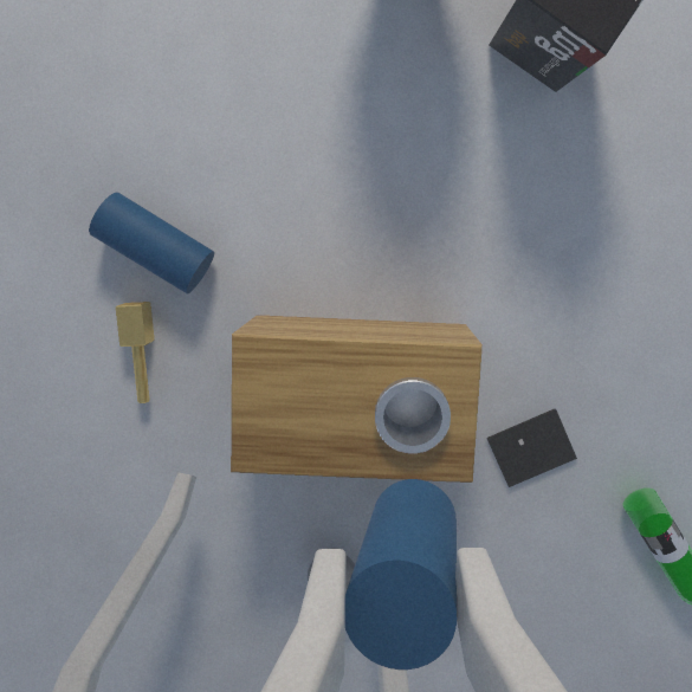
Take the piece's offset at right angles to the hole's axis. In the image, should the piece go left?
No
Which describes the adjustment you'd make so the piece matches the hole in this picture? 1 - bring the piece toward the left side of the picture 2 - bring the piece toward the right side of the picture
2
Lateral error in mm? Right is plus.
-3.4 mm
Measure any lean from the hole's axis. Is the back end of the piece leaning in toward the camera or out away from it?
toward
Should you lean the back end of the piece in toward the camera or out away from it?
away
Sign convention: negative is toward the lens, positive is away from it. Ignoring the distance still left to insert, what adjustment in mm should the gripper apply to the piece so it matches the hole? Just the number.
-3.0
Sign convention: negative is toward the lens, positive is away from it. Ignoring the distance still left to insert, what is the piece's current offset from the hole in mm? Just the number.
3.0
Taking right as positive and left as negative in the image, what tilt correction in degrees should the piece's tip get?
-6°
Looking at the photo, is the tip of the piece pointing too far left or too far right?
It's pointing too far right.
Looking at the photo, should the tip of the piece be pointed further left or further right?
It should be pointed further left.
